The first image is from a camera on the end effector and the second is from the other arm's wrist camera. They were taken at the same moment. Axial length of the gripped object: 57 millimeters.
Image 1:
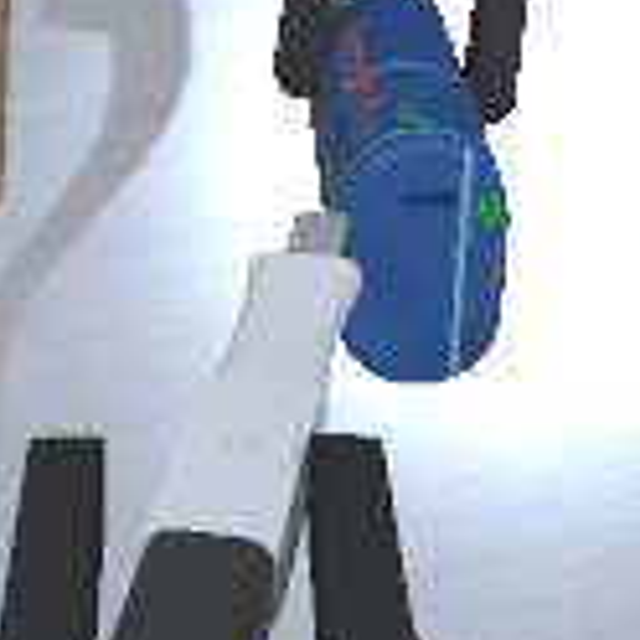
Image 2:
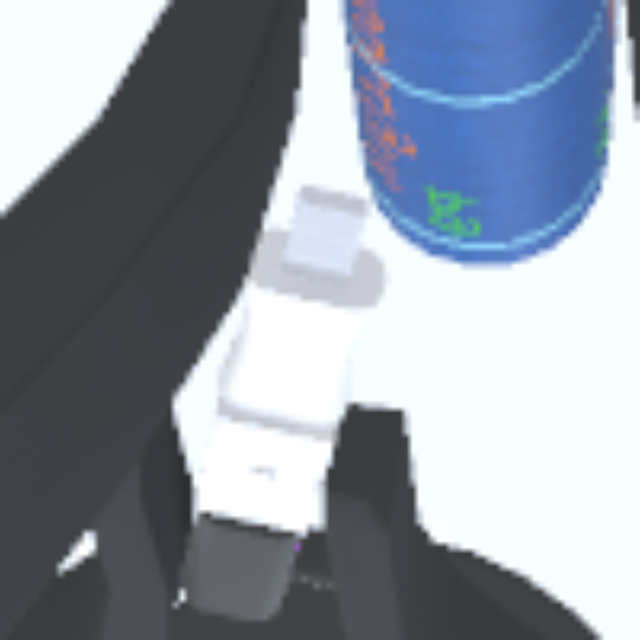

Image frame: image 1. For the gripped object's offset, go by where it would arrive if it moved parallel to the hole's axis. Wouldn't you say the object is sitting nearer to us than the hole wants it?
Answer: Yes
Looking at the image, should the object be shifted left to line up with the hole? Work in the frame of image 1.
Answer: No
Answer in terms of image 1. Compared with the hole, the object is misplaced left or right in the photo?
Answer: Left
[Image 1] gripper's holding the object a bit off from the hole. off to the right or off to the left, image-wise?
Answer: to the left
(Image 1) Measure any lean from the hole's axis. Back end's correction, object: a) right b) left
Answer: a
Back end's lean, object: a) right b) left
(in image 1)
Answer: b
